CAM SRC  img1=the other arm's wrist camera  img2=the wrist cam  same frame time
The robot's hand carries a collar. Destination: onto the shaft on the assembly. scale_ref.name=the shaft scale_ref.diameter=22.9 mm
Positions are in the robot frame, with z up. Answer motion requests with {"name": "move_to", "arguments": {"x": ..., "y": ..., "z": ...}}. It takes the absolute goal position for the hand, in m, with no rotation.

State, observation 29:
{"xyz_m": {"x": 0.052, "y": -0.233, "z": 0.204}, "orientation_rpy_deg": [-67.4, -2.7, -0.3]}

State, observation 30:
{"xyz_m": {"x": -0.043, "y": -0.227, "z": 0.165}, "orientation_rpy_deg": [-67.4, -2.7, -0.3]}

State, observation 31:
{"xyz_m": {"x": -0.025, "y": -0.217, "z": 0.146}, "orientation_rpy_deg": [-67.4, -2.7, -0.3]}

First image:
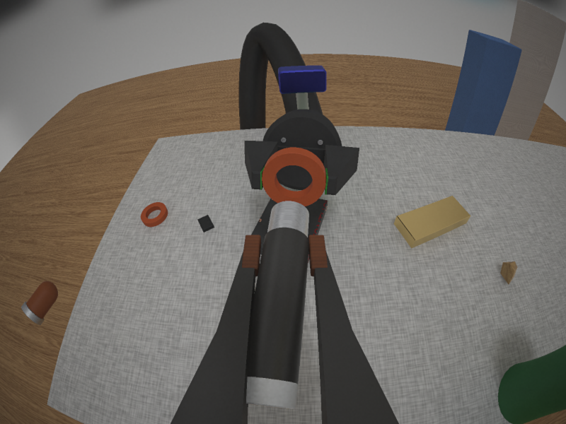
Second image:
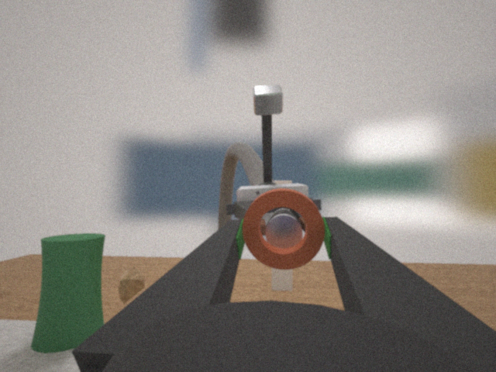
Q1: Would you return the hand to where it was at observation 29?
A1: {"name": "move_to", "arguments": {"x": 0.052, "y": -0.233, "z": 0.204}}
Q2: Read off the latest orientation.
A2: [-67.4, -2.7, -0.3]
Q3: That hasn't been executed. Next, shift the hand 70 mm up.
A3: {"name": "move_to", "arguments": {"x": -0.025, "y": -0.217, "z": 0.216}}
